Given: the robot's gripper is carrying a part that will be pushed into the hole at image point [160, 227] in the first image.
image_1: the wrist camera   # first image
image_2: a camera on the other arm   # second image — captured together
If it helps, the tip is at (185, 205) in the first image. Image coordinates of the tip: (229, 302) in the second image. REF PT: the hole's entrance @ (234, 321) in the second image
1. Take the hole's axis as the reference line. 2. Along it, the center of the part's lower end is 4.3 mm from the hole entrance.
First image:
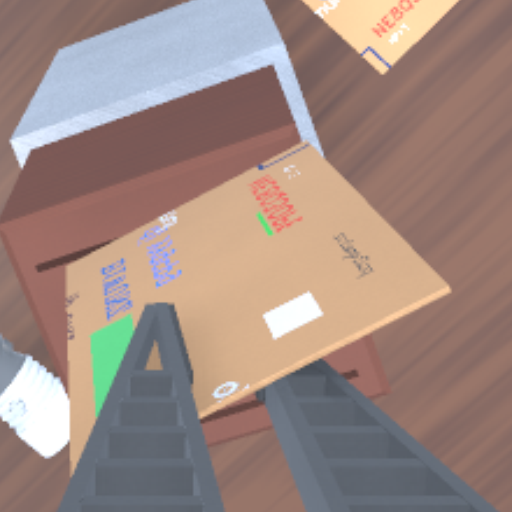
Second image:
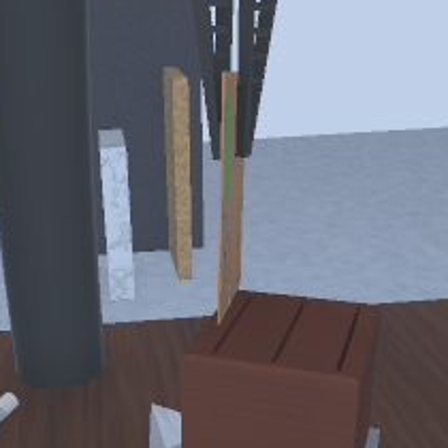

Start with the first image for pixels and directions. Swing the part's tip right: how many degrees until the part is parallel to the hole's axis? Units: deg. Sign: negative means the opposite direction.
6
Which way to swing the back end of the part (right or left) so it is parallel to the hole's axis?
Left
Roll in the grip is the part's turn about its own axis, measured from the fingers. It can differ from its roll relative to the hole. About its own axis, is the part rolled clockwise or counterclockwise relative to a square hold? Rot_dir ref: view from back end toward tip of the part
Counterclockwise
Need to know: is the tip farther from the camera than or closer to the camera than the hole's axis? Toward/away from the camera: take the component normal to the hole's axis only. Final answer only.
Closer
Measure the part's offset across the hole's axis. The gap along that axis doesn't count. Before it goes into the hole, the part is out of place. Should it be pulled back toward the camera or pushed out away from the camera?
Pushed out
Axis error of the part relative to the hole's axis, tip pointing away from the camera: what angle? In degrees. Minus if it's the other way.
3
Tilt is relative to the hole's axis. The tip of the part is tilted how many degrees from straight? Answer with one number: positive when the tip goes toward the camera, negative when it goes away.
-3°
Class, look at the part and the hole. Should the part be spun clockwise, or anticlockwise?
clockwise
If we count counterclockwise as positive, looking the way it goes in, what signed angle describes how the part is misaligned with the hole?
7°
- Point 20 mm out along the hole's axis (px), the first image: (158, 263)
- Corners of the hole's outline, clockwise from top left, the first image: (37, 264), (285, 181), (287, 189), (40, 272)
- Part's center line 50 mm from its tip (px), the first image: (220, 290)
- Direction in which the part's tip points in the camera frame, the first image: [0.00, -0.19, 0.98]
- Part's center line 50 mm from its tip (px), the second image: (233, 174)
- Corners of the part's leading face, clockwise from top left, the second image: (237, 285), (239, 285), (220, 323), (217, 323)
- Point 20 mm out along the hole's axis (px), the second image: (235, 272)
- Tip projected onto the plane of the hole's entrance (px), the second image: (229, 312)
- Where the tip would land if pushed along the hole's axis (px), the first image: (185, 198)
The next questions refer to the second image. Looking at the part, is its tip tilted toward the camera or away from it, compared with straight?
toward
